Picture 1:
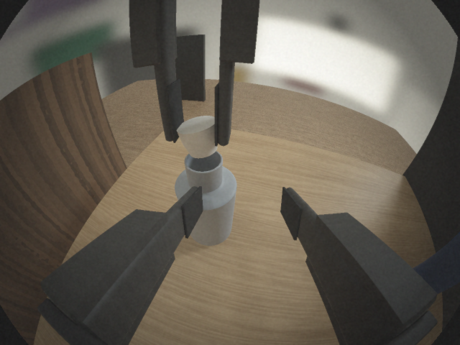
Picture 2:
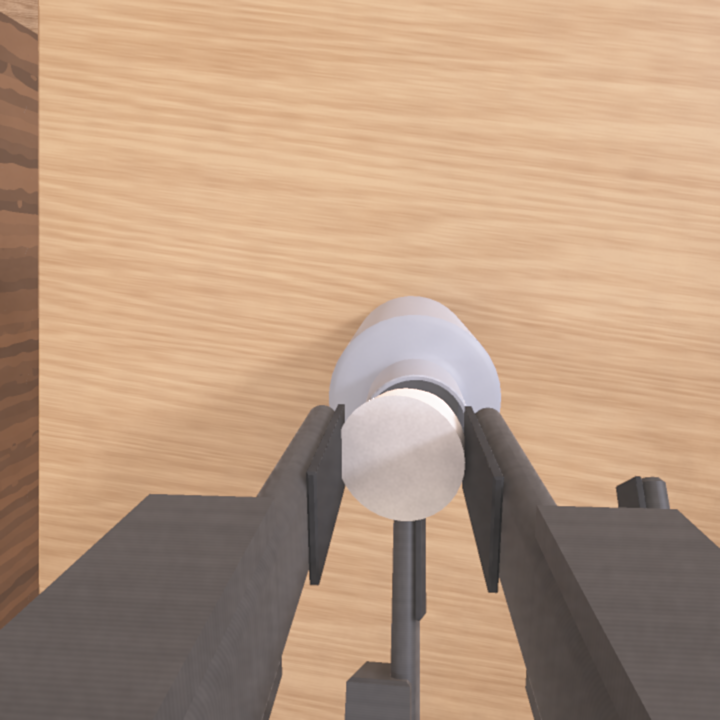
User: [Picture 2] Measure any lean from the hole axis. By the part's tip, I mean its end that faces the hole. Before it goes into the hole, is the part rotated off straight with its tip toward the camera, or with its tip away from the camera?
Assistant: It's rotated with its tip away from the camera.

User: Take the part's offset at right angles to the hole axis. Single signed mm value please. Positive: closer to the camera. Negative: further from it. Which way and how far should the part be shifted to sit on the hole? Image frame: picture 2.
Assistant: -2

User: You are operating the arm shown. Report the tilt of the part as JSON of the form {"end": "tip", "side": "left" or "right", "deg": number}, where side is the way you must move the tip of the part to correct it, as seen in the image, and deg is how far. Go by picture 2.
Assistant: {"end": "tip", "side": "left", "deg": 11}

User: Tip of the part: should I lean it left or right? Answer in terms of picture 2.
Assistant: Left.
